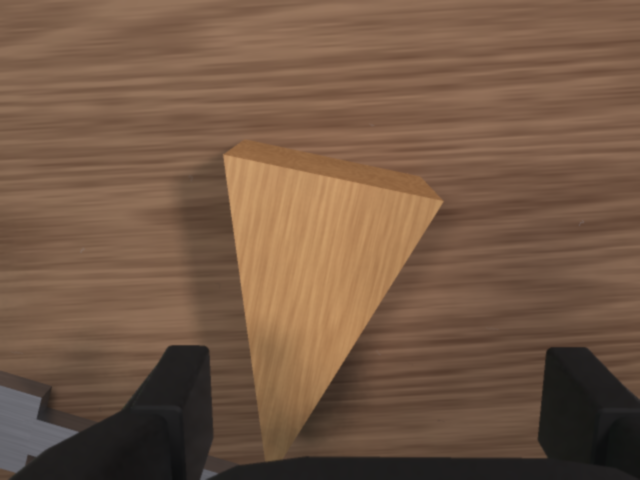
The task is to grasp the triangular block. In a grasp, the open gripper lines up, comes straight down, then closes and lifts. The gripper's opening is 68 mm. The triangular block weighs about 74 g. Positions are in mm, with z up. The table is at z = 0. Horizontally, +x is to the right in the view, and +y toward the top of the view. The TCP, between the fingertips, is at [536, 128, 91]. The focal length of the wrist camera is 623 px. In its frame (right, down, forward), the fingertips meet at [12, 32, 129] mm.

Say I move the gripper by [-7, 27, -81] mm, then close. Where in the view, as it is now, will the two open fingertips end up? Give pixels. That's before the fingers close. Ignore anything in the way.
[231, 194] and [443, 194]

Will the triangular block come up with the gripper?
Yes
